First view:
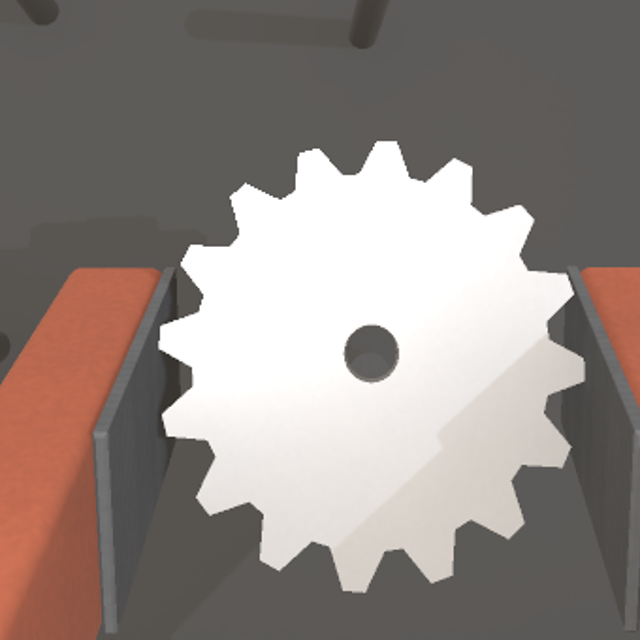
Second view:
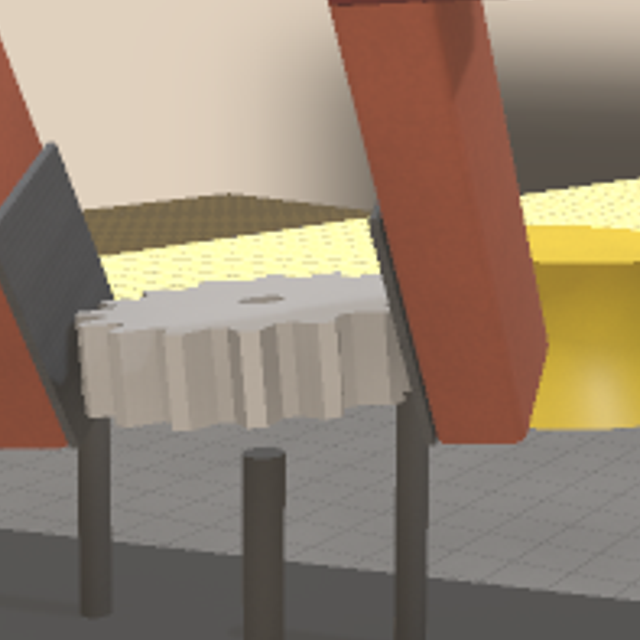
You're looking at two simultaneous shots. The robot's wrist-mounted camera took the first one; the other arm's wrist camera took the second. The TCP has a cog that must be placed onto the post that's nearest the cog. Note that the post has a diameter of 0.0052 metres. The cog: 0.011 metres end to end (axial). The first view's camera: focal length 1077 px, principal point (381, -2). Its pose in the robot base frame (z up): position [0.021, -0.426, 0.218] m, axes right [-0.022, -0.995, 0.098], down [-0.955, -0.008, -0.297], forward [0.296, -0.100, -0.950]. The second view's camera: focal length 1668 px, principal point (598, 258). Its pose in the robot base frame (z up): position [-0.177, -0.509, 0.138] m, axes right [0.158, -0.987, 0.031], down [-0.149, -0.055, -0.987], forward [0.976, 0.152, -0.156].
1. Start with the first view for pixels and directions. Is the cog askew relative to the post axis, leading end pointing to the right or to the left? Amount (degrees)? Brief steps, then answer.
Leading end at (371, 351)
10 mm back along its center line: (371, 353)
If it were straight, that would be at (379, 353)
The difference has a component of 8.4 px to the left
At about 9.46 px/mm, that's 8.4 / 9.46 = 0.9 mm
Its rear end leans asin(0.9 / 10) = 5° that way, so its leading end points to the right
Answer: right, 5 deg
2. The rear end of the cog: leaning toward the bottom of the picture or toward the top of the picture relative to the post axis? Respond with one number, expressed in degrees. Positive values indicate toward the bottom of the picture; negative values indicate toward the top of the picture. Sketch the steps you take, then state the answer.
Leading end at (371, 351)
10 mm back along its center line: (371, 353)
If it were straight, that would be at (379, 353)
The difference has a component of 0.1 px toward the top of the picture
At about 10.0 px/mm, that's 0.1 / 10.0 = 0.0 mm
Its rear end leans asin(0.0 / 10) = 0° that way
Answer: 0
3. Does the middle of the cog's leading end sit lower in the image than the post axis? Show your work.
Leading end at (371, 351), post at (369, 375)
Gap along the axis ≈ 7.7 mm
Pushed straight on, it lands at (365, 350)
Its miss has a component of 24.6 px toward the top of the picture
Scale that way ≈ 8.76 px/mm
Offset = 24.6 / 8.76 = 2.8 mm
Answer: no
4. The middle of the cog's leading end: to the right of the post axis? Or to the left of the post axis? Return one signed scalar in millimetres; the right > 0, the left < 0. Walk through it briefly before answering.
Leading end at (371, 351), post at (369, 375)
Gap along the axis ≈ 7.7 mm
Pushed straight on, it lands at (365, 350)
Its miss has a component of 3.6 px to the left
Scale that way ≈ 8.27 px/mm
Offset = 3.6 / 8.27 = 0.4 mm
Answer: -0.4
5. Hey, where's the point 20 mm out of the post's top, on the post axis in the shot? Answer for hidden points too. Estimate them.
(386, 382)
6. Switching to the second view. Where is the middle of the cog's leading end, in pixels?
(269, 386)
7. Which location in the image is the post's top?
(263, 452)
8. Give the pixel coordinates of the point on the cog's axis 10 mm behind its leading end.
(262, 307)
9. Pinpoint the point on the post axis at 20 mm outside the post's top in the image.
(263, 293)
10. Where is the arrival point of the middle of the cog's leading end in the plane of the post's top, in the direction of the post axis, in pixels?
(269, 446)
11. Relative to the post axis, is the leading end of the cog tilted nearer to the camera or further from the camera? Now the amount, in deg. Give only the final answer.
nearer, 2 deg
